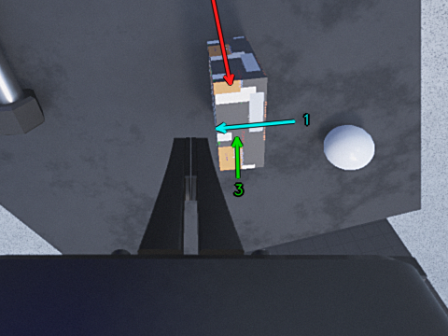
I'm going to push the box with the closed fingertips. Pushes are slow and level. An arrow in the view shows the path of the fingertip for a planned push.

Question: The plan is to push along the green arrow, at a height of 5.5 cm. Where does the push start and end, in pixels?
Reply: From (238, 177) to (236, 138)

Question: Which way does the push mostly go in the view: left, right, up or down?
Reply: up

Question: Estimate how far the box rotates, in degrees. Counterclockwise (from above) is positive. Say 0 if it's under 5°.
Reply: 0
